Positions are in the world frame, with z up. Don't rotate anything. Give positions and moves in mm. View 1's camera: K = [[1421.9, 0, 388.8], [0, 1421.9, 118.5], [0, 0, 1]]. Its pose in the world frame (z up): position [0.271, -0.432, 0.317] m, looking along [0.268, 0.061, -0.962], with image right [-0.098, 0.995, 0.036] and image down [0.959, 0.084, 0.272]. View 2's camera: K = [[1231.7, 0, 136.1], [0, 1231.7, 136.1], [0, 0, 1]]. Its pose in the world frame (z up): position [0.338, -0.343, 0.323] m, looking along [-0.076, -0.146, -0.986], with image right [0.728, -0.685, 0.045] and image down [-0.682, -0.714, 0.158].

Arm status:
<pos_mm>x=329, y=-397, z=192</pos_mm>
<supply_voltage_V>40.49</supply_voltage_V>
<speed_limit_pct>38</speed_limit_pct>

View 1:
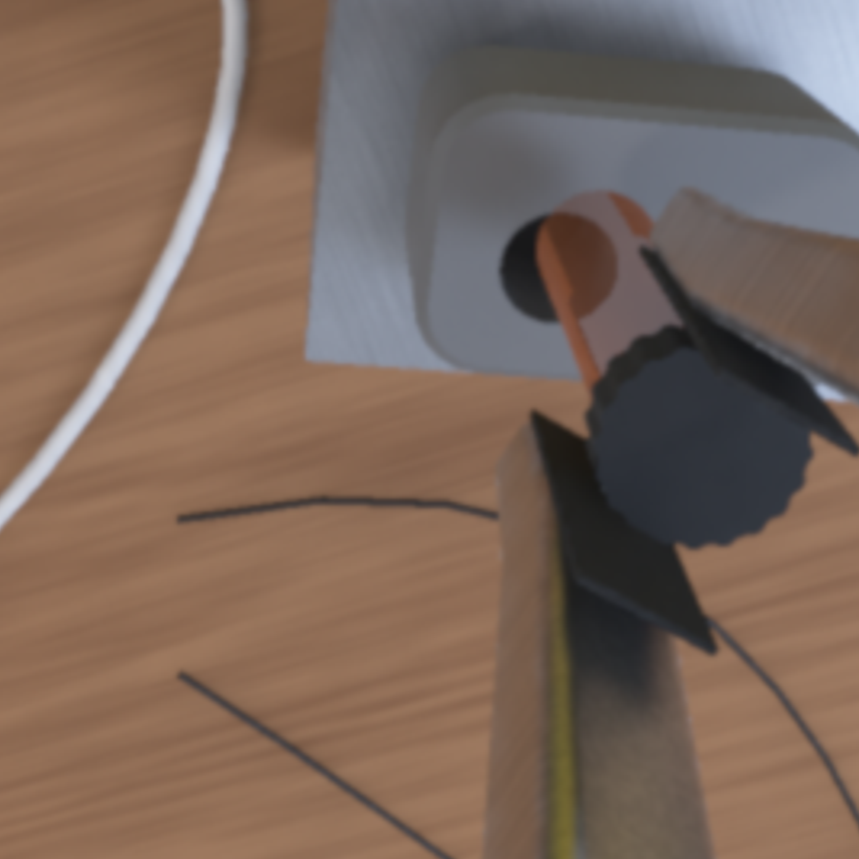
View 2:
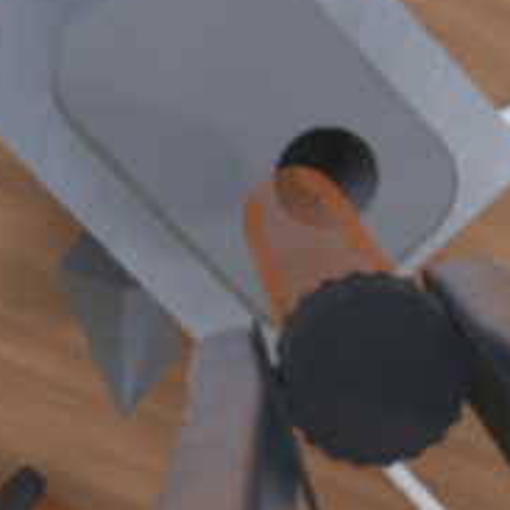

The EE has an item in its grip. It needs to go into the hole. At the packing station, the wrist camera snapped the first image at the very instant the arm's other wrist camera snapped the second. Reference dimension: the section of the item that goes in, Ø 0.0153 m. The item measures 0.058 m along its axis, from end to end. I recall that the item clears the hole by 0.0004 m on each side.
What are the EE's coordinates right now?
x=329, y=-397, z=192

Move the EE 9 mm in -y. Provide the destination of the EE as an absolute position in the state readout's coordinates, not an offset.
x=329, y=-406, z=192

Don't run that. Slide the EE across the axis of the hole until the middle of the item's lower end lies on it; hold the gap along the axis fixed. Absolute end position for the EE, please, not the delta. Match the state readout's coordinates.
x=337, y=-399, z=192
